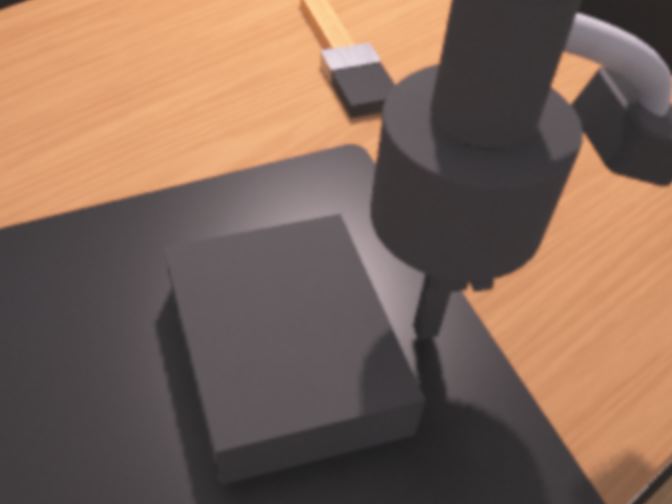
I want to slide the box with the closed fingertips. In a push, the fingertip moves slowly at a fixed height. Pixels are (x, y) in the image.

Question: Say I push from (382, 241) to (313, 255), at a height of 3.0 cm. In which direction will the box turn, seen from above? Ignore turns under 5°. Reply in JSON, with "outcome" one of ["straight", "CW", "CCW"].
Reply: {"outcome": "CCW"}
